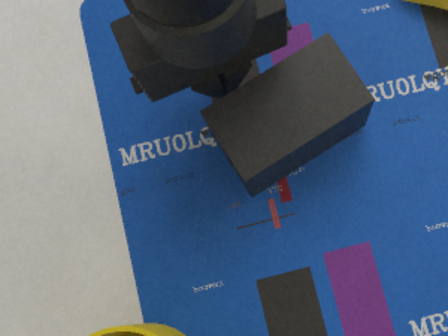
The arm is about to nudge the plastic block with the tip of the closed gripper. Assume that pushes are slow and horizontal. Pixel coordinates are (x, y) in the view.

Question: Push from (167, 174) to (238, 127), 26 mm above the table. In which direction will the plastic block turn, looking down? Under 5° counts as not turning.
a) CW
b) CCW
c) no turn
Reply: a
